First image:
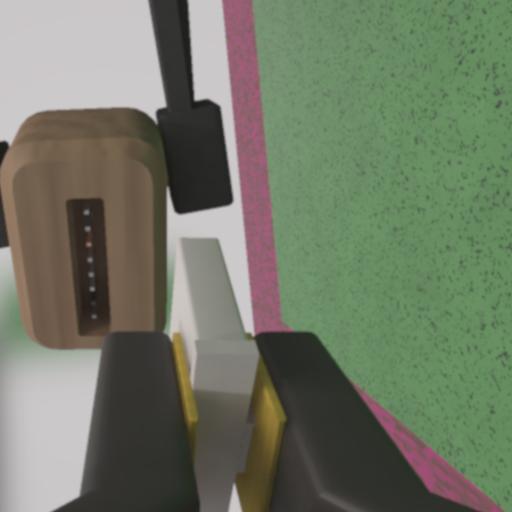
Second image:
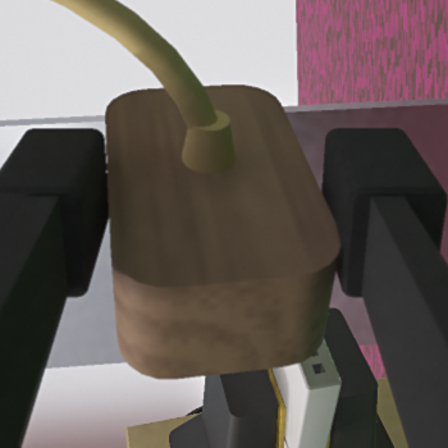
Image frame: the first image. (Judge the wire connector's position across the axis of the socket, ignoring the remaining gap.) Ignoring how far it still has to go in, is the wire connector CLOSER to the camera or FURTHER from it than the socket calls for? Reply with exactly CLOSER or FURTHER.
CLOSER
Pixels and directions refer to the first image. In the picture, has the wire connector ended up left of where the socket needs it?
No
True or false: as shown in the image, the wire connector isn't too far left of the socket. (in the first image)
True
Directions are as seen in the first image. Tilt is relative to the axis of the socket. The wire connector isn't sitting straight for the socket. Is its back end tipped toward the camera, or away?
Away
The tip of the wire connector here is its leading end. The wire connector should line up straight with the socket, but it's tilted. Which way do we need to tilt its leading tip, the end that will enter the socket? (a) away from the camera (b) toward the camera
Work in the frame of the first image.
a
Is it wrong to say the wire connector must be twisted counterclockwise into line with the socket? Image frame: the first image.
No
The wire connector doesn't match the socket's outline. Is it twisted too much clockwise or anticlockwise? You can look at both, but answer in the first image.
clockwise
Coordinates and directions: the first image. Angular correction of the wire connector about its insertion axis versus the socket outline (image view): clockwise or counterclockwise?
counterclockwise
